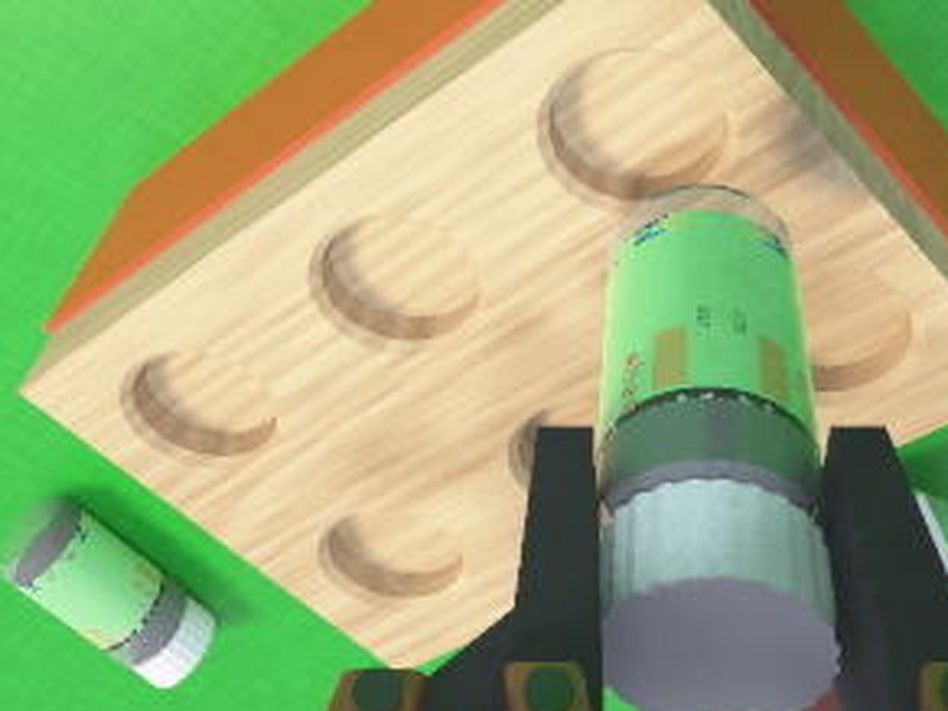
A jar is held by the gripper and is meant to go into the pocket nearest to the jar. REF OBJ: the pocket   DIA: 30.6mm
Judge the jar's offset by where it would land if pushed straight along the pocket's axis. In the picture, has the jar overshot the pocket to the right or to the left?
It has overshot to the right.
